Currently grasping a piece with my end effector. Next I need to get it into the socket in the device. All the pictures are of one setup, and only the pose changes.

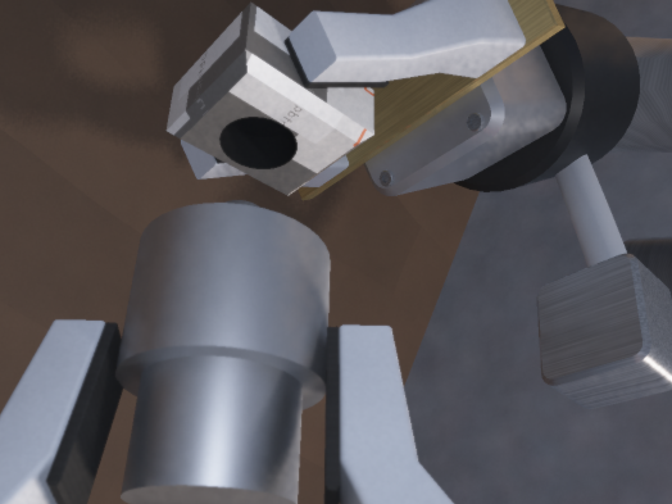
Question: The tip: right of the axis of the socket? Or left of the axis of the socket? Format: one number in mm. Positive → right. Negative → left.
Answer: -2.3

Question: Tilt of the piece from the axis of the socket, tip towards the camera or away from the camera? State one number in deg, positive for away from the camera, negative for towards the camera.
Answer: 0

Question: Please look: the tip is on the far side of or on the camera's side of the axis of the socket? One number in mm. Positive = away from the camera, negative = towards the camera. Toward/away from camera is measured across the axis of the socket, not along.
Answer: -13.4
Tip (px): (241, 213)

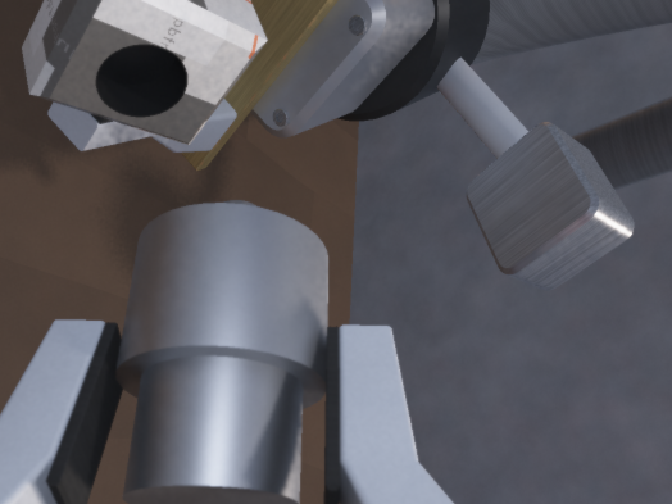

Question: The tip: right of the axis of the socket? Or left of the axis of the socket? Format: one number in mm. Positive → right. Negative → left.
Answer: 10.1

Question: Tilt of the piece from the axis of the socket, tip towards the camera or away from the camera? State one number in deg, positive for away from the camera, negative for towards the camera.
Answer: -1

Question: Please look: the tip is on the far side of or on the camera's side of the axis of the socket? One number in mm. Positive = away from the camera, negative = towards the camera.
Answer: 8.2
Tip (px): (238, 213)
